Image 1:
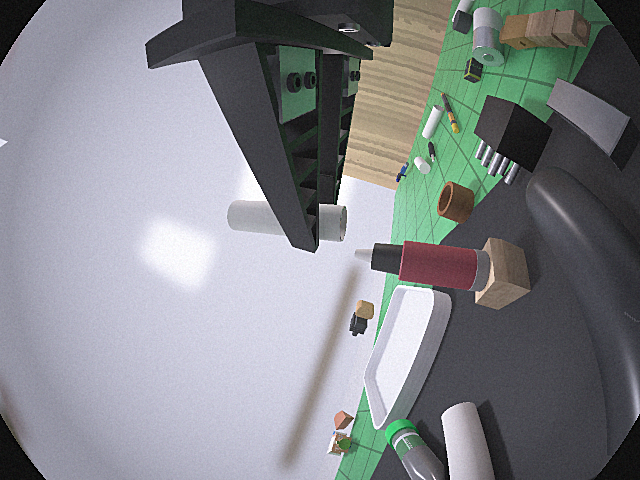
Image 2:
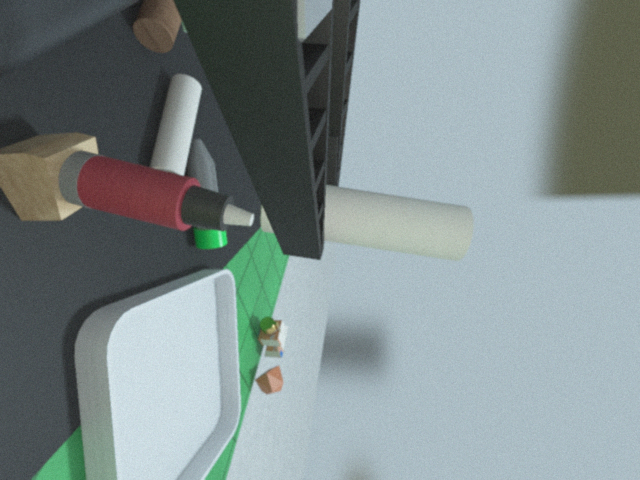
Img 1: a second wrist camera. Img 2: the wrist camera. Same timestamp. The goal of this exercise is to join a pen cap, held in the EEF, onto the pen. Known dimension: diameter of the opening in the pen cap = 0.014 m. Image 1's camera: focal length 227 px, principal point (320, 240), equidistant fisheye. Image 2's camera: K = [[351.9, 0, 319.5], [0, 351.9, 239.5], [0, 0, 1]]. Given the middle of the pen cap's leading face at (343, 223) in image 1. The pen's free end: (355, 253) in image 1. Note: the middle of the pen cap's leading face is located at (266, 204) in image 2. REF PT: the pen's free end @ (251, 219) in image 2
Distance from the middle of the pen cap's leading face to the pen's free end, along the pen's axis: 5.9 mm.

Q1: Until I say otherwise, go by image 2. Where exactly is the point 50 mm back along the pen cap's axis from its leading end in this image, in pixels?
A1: (437, 230)
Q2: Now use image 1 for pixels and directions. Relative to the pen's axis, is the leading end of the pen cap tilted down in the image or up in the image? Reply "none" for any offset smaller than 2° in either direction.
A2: none
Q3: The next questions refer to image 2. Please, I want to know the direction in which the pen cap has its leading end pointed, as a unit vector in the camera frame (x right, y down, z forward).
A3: [-0.99, -0.15, 0.00]
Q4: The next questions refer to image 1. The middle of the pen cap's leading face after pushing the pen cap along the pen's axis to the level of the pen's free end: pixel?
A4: (357, 225)
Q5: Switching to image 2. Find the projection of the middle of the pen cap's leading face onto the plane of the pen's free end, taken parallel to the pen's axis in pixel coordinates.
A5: (246, 199)
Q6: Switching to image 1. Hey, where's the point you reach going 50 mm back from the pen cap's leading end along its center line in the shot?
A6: (246, 215)
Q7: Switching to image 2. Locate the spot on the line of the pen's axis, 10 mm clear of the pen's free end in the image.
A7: (281, 227)
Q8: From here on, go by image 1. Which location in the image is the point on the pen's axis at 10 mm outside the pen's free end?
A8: (334, 250)
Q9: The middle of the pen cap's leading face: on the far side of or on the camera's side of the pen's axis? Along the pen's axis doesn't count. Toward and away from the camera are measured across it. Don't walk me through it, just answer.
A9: Camera's side
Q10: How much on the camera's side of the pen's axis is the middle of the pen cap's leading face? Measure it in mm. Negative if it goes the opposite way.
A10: 5
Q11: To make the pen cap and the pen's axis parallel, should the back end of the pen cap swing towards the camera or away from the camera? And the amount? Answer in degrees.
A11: Away, 5.2°
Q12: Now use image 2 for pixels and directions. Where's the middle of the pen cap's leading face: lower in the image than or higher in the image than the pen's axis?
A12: Higher
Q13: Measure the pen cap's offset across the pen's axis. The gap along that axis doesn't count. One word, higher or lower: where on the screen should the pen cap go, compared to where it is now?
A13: lower
